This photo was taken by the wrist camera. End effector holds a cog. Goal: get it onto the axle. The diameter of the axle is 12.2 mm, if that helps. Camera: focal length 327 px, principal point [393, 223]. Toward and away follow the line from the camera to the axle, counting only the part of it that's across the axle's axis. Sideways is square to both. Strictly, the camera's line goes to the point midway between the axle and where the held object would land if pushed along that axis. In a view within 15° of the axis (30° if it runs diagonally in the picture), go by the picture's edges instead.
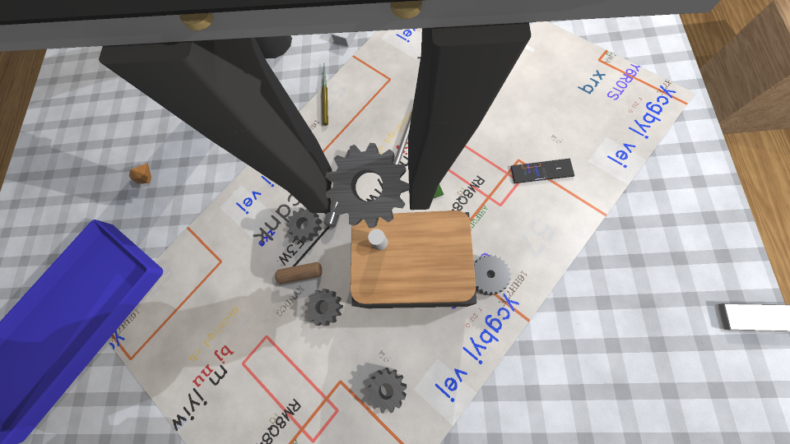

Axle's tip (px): [376, 236]
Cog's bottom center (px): [370, 187]
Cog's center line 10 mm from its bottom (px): [367, 186]
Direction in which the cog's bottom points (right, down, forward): [0.04, -0.06, 1.00]
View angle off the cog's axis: 7°
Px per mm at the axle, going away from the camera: 1.3
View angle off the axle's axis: 17°
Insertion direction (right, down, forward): [0.12, 0.28, 0.95]
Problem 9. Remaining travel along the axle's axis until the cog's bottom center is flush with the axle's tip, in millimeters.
Can't tell exactly at this size: probably 84 to 109 mm. A closer look would help.
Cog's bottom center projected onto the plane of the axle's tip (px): [393, 236]
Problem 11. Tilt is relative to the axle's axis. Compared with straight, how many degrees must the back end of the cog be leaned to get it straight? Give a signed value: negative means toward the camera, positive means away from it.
+19°
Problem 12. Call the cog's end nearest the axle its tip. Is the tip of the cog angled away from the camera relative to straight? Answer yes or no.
yes
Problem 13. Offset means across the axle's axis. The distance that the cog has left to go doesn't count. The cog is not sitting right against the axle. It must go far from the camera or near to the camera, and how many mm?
Far from the camera, by 7 mm.
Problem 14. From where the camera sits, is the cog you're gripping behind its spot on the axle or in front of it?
In front
